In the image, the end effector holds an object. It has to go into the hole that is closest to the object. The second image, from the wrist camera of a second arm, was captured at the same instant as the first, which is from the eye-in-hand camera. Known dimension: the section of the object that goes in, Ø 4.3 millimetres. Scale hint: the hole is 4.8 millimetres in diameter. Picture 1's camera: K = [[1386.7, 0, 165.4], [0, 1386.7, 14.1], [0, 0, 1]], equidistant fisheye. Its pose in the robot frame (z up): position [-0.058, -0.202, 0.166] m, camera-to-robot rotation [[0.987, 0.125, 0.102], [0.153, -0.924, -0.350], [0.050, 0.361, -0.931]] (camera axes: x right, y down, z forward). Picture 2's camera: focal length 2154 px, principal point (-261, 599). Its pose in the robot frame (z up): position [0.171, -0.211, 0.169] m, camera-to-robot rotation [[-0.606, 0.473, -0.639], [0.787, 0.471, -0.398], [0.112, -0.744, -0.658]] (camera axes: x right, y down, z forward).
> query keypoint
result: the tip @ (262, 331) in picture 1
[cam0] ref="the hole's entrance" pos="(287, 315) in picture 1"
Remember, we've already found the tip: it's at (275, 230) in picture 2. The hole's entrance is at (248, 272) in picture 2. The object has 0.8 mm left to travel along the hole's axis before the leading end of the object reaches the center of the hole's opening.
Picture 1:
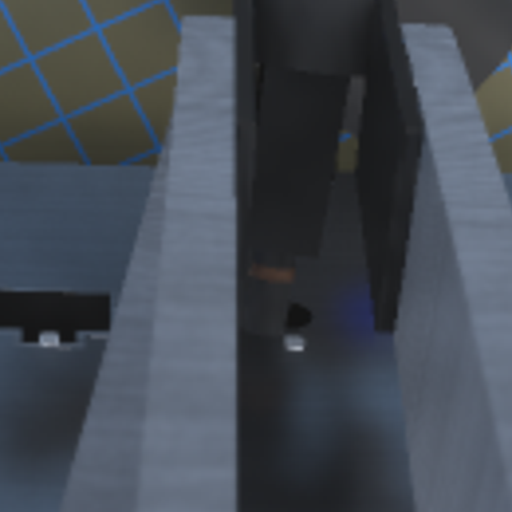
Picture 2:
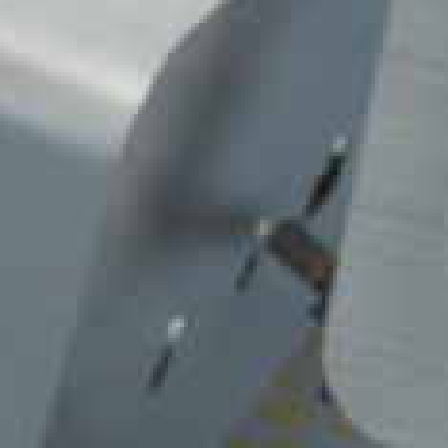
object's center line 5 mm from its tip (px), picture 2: (310, 260)
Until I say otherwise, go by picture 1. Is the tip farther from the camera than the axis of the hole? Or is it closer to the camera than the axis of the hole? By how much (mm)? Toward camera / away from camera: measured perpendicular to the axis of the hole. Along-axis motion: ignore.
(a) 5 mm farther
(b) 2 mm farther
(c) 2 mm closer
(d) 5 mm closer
d
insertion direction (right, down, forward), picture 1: [-0.06, 0.93, 0.36]
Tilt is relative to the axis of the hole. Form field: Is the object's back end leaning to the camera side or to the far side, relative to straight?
The back end leans 19° to the far side.
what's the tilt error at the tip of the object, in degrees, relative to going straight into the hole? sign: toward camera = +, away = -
+19°
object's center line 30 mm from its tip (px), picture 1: (310, 31)
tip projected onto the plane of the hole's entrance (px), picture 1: (262, 337)
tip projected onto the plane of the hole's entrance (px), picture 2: (269, 228)
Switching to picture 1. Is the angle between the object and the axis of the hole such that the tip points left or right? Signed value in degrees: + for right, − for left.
-3
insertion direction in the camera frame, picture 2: [-0.84, -0.42, 0.33]
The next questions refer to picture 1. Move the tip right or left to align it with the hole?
right
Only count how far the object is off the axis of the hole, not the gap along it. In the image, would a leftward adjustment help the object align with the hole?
No
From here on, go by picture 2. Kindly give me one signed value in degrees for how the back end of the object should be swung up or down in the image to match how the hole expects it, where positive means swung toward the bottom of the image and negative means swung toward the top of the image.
-19°
